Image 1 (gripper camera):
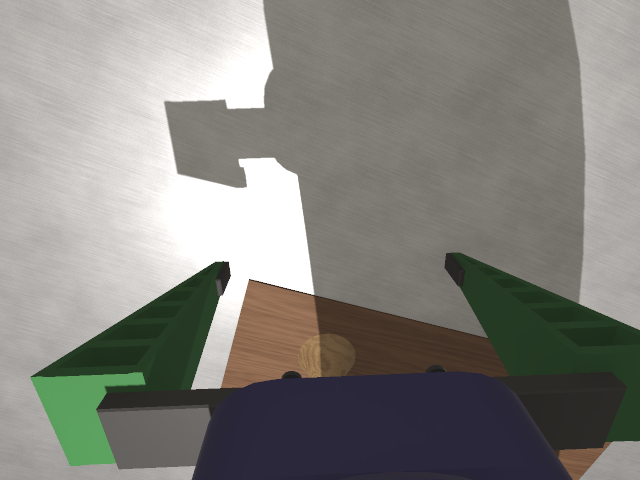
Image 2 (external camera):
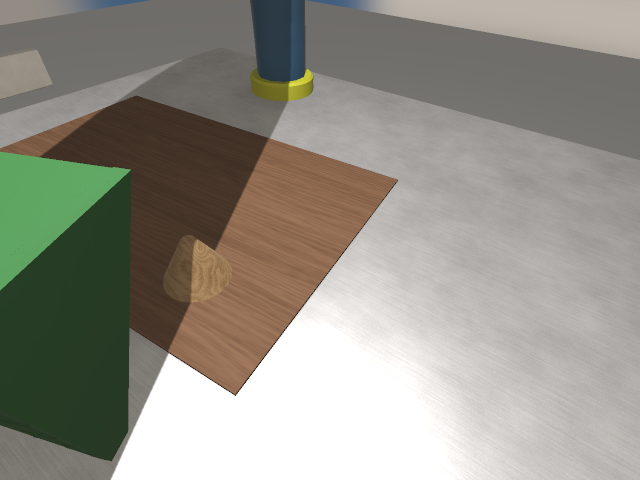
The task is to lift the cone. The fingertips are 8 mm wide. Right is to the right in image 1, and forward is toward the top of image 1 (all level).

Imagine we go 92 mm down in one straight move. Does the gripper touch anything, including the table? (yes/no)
yes
